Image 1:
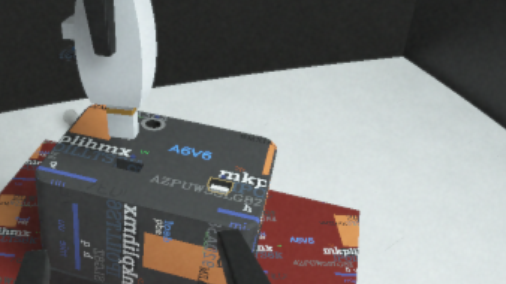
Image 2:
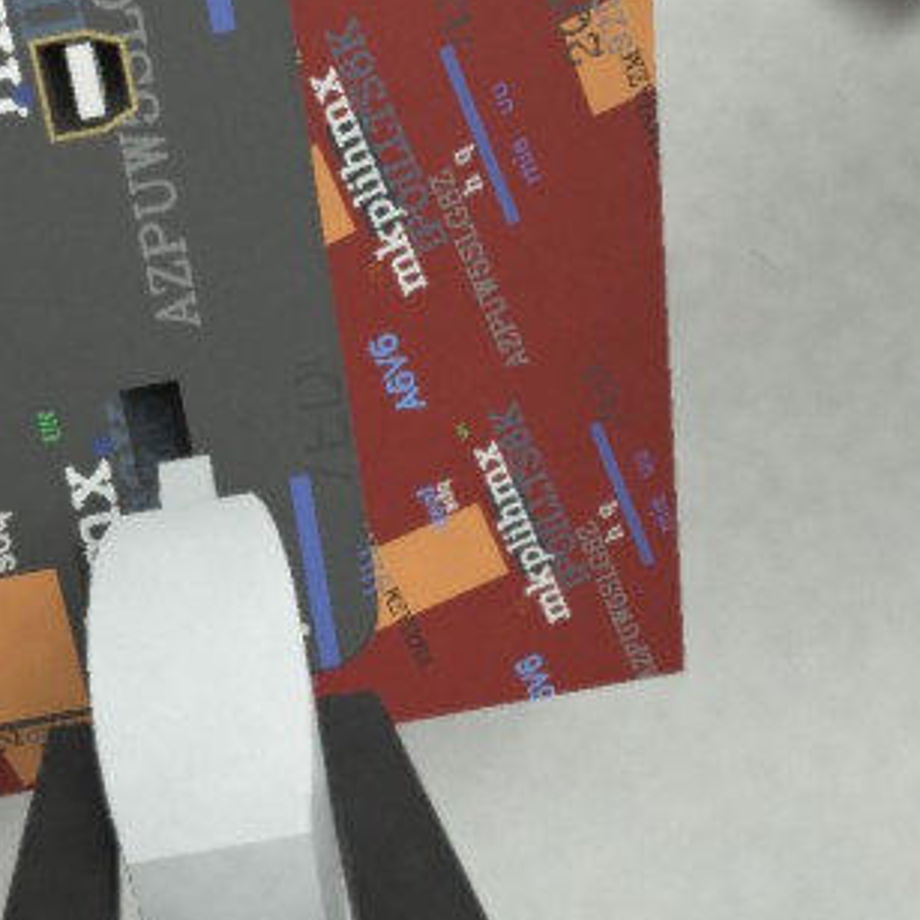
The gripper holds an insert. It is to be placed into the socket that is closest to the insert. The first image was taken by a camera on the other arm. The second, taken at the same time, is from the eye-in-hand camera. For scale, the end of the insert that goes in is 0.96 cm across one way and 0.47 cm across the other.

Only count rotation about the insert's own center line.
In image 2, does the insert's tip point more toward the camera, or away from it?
Away

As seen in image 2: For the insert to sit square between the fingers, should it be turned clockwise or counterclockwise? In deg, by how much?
Clockwise, 5°

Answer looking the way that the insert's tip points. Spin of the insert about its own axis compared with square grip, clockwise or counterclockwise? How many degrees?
Counterclockwise, 5°
